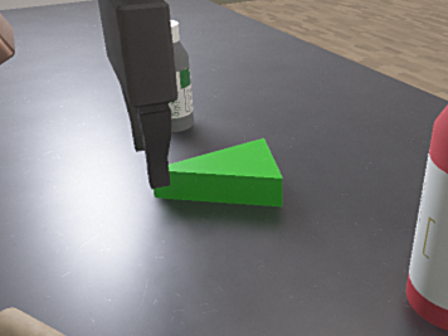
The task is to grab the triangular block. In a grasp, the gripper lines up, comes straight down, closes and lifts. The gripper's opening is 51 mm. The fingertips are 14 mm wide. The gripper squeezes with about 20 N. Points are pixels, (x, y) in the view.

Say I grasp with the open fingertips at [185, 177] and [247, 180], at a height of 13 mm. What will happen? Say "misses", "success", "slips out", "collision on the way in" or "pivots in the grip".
collision on the way in
